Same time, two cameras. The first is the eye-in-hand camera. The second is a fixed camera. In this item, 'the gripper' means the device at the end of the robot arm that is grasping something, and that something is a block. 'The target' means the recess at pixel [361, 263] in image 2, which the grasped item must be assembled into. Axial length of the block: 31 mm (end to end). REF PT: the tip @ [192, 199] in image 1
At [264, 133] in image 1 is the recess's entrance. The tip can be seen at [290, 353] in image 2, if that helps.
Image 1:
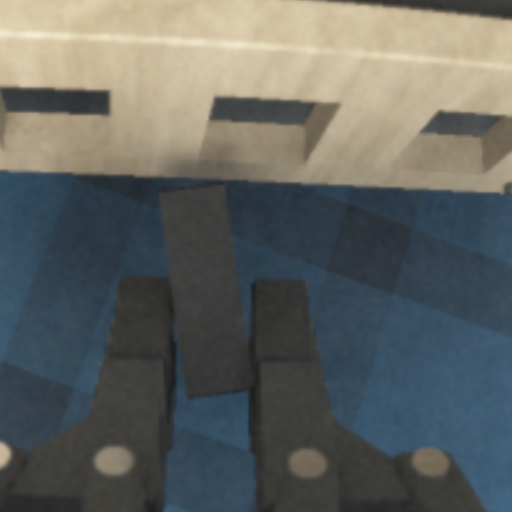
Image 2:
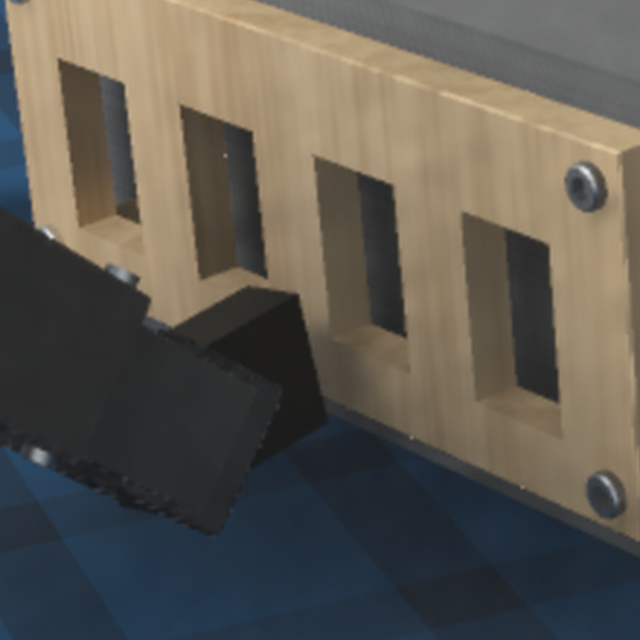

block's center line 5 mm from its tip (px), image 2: [264, 367]
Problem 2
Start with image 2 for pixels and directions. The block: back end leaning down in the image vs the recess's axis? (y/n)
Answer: yes
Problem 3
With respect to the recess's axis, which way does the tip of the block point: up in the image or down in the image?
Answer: up
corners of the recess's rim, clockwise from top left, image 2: [313, 154], [393, 184], [410, 373], [331, 338]
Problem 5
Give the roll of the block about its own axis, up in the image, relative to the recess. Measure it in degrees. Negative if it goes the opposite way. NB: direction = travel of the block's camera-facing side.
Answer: +5.6
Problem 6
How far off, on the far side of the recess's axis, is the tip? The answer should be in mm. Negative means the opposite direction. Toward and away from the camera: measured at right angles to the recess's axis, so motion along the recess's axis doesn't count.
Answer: +15
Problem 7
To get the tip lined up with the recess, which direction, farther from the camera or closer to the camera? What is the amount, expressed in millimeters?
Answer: 15 mm closer
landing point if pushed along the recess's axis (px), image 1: [192, 160]
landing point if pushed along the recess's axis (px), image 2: [328, 338]
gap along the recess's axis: 6 mm
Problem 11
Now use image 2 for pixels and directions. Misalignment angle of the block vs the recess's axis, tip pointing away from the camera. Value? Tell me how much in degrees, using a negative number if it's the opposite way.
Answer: +6.4
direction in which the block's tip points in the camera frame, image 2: [0.70, -0.41, 0.59]
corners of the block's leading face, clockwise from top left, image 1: [161, 190], [221, 182], [219, 206], [166, 213]
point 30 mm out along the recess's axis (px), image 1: [264, 337]
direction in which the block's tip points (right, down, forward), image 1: [-0.15, -0.97, 0.17]
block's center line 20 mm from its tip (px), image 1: [209, 325]
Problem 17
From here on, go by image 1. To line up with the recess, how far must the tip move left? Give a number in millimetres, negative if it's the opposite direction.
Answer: -11
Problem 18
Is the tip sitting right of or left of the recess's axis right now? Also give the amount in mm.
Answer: 11 mm left
